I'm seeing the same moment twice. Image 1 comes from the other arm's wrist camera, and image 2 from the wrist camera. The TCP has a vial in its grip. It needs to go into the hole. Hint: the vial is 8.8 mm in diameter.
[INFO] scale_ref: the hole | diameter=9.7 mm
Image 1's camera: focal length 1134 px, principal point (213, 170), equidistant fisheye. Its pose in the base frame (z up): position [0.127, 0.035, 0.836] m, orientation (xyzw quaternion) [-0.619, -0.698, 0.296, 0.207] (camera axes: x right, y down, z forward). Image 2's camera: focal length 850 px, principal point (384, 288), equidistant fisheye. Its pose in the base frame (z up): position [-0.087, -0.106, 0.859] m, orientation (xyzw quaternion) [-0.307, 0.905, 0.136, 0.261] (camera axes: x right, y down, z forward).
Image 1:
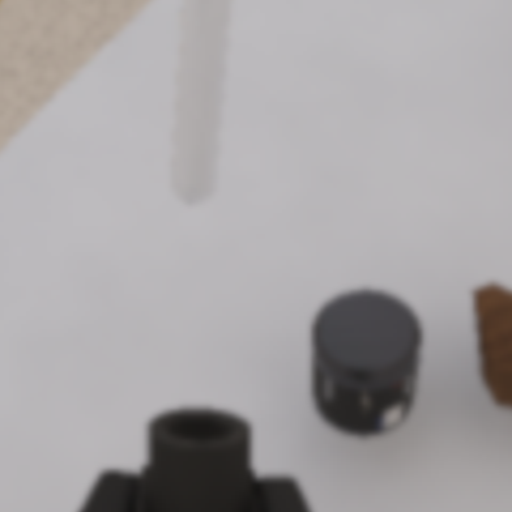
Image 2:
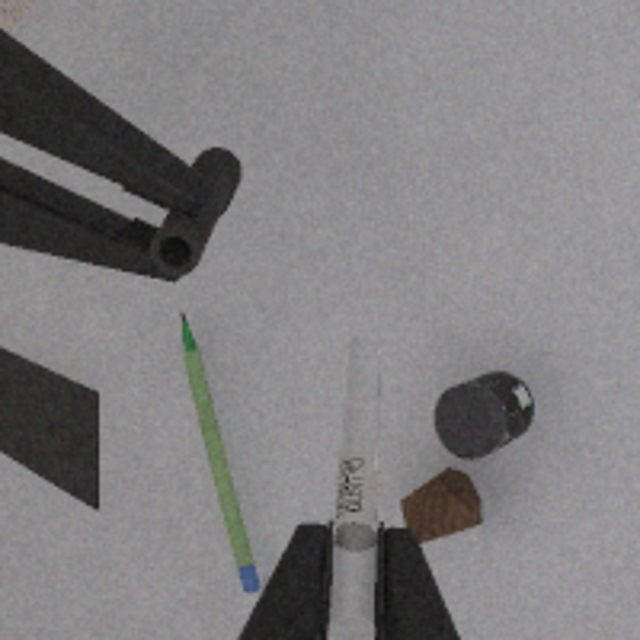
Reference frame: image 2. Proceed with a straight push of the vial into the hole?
No. Tilt the vial's tail end 3° nearer to the camera, pivoting on its tip. Move the vial 57 mm to the left. Then push it straight in.
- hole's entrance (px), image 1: (199, 425)
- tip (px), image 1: (191, 204)
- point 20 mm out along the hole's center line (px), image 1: (204, 289)
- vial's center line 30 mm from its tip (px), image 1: (204, 41)
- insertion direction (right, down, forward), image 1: [-0.03, 0.99, 0.16]
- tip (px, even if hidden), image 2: (363, 341)
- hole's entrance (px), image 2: (174, 253)
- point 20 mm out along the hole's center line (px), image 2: (157, 285)
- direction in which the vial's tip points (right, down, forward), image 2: [0.01, -0.50, 0.86]
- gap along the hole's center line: 21 mm
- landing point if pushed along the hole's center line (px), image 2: (365, 304)
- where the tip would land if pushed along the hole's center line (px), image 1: (188, 312)

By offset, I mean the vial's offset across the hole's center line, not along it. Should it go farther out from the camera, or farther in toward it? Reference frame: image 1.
Farther in toward the camera, 56 mm.

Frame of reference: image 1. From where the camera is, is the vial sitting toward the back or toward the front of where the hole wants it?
back
